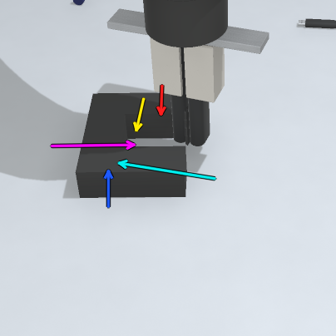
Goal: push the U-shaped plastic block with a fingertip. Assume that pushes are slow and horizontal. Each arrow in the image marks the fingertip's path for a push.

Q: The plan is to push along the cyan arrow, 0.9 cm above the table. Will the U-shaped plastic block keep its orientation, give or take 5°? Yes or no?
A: No
